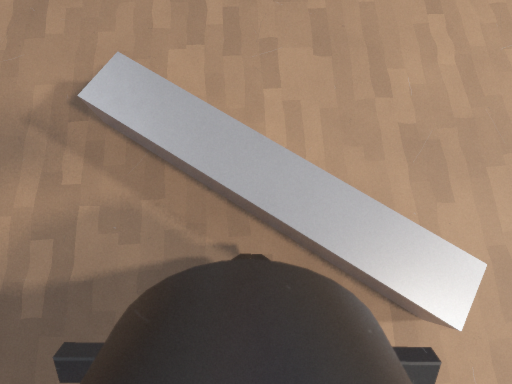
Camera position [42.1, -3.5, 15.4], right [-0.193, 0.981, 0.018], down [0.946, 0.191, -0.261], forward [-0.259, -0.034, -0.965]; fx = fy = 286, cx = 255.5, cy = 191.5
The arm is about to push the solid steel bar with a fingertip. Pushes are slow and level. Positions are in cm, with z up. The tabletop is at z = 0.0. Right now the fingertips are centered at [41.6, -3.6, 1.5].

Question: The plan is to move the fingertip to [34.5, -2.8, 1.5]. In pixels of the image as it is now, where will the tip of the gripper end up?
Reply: [291, 129]

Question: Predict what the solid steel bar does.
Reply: It slides, and turns counterclockwise by about 25° (seen from above).

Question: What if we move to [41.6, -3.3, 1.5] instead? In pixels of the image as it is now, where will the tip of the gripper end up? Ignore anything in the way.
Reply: [257, 259]
